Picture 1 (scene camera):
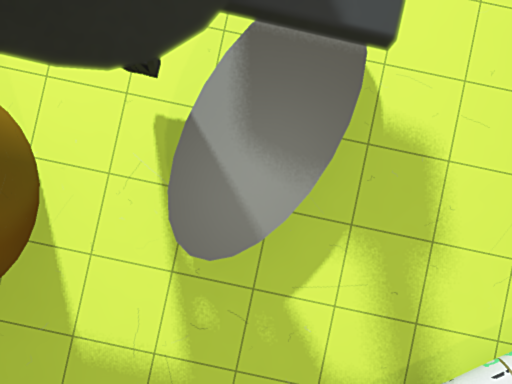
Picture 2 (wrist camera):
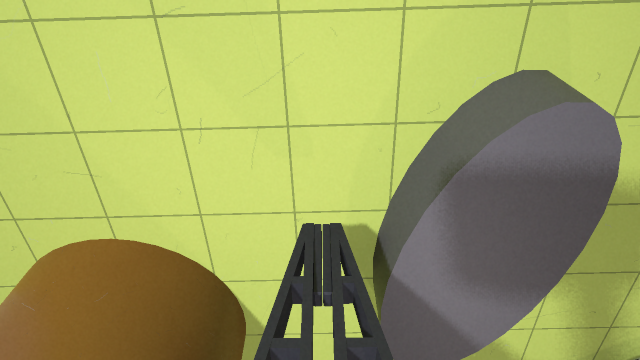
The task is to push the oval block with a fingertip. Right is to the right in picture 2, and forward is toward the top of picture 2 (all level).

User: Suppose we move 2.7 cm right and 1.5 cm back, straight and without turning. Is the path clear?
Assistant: No
